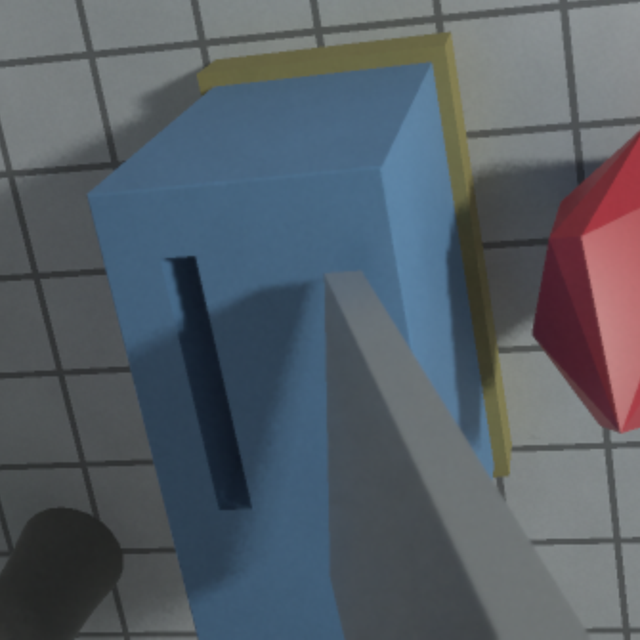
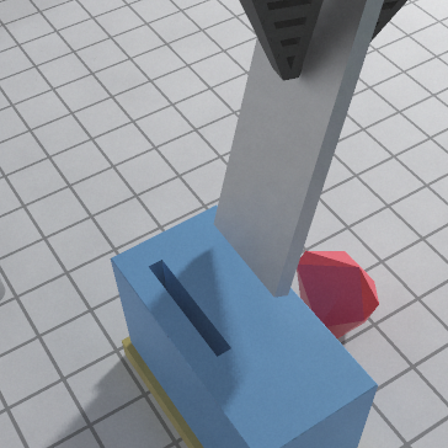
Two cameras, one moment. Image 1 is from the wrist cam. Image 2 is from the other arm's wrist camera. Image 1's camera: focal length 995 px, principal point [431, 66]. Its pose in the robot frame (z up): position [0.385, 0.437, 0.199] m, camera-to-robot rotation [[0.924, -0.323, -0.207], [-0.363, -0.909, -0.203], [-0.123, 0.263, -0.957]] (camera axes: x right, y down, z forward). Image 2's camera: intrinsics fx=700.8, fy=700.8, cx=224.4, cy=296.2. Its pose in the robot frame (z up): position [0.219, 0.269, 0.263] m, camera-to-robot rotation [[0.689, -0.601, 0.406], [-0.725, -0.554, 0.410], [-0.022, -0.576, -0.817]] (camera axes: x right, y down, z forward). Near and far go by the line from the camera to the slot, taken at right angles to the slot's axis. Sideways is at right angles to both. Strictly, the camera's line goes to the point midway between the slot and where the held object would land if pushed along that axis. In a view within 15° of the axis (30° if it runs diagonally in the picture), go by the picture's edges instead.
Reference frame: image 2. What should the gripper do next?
Swing the held plate's back end 14° left and 19° closer to the camera, pivoting on its tip. Twist it 9° counterclockwise, as seen from its back end. Move the held plate 21.0 mm left and 11.3 mm closer to the camera. Then guide it straight in.
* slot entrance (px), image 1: [207, 387]
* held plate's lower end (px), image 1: [345, 423]
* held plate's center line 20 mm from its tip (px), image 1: [369, 490]
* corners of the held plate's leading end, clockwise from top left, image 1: [323, 272], [360, 270], [365, 570], [329, 576]
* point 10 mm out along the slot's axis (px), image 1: [184, 427]
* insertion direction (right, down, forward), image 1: [0.12, -0.26, 0.96]
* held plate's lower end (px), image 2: [248, 258]
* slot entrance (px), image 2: [188, 305]
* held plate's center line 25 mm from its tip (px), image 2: [266, 192]
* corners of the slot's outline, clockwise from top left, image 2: [148, 266], [161, 259], [231, 348], [217, 356]
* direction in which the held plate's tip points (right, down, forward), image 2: [-0.21, 0.80, 0.56]
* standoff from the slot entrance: 9.8 mm
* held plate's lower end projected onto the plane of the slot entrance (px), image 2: [248, 275]
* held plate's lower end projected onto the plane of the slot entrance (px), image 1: [358, 384]

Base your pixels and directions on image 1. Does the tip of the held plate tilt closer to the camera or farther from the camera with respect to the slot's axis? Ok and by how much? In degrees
19° farther

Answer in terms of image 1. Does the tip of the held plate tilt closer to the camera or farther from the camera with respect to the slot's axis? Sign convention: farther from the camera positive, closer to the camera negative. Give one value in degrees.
19
